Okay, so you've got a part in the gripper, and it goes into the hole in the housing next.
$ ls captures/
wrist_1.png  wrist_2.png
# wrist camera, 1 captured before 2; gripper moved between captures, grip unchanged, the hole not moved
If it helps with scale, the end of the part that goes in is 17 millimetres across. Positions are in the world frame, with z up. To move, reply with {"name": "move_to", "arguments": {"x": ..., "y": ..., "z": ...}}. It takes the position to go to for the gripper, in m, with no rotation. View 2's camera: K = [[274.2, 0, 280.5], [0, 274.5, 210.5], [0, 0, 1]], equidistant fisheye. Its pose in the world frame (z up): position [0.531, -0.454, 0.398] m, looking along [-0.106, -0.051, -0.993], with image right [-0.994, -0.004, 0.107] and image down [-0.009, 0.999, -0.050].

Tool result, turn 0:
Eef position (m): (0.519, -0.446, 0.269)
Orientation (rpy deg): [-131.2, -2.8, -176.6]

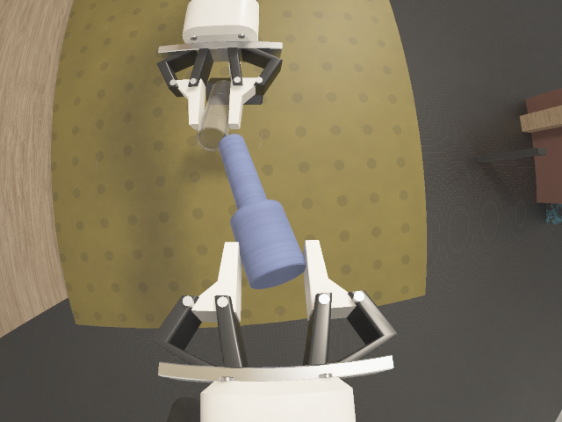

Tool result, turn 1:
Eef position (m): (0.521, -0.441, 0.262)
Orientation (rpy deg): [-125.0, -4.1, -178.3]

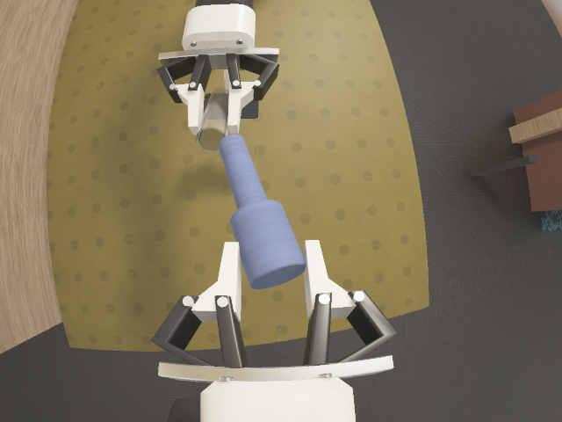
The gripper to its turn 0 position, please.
{"name": "move_to", "arguments": {"x": 0.519, "y": -0.446, "z": 0.269}}
